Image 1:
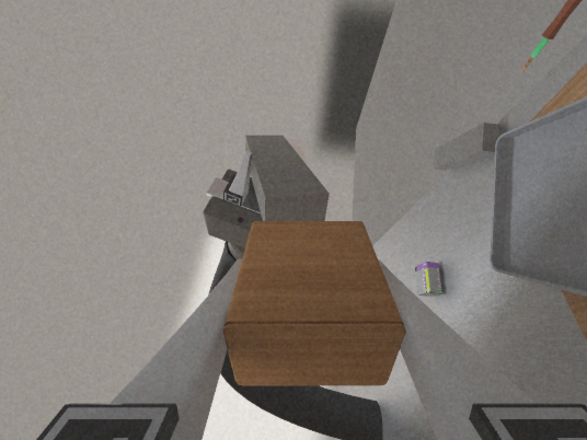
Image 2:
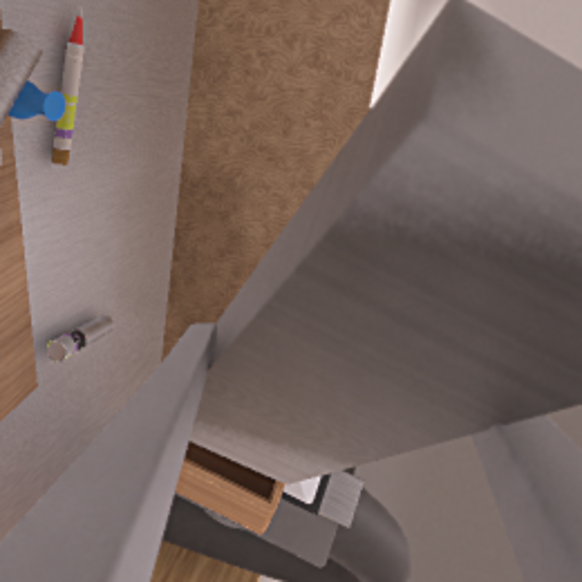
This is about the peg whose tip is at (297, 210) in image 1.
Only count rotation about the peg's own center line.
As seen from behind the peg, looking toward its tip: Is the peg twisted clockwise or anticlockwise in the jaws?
clockwise
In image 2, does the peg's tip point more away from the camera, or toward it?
away
